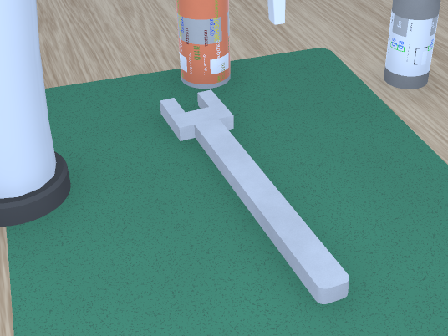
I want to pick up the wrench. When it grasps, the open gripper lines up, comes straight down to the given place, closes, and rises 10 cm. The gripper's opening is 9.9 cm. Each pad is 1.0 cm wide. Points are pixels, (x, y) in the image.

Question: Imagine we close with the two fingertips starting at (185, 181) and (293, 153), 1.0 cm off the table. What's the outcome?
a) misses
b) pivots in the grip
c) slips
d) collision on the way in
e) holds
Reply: e
